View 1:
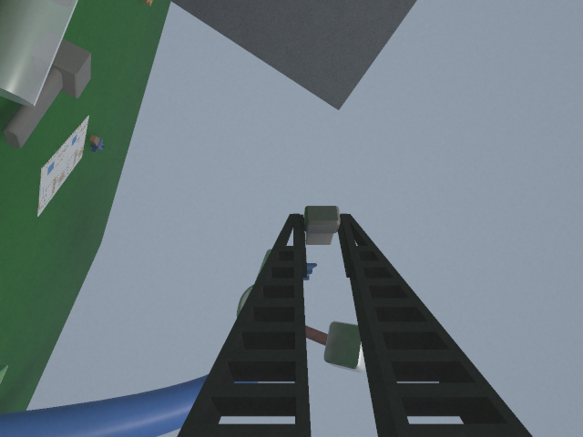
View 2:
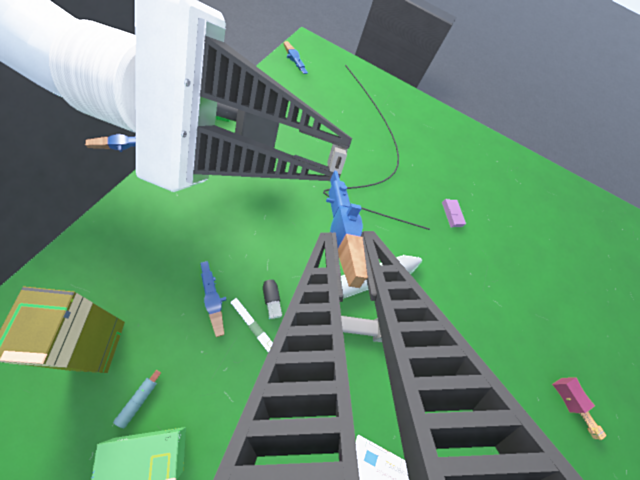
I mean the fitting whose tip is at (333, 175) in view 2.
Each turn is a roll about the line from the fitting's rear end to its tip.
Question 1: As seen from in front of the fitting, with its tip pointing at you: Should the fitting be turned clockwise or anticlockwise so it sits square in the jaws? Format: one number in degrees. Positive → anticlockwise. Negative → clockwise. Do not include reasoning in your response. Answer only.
-20
